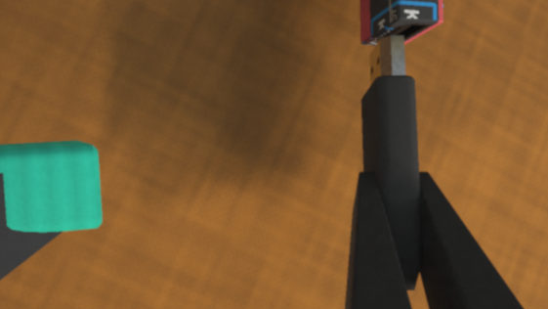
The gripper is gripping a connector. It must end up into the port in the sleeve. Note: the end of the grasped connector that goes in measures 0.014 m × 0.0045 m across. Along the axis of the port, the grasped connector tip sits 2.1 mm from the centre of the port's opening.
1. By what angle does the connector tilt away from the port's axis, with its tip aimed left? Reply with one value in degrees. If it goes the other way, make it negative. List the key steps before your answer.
Tip at [384, 46]
30 mm back along its center line: [390, 188]
If it were straight, that would be at [388, 189]
The difference has a component of 1.8 px right
At about 4.97 px/mm, that's 1.8 / 4.97 = 0.4 mm
Its back end leans asin(0.4 / 30) = 1° that way, so its tip points left
Answer: 1
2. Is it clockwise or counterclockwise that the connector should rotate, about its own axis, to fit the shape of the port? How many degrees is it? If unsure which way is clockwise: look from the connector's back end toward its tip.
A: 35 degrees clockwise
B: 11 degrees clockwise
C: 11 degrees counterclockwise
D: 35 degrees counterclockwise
B
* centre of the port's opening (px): [399, 34]
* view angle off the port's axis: 75 degrees
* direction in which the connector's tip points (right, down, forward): [-0.01, -0.98, 0.18]
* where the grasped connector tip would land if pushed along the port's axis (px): [384, 36]
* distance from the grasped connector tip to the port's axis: 3.3 mm
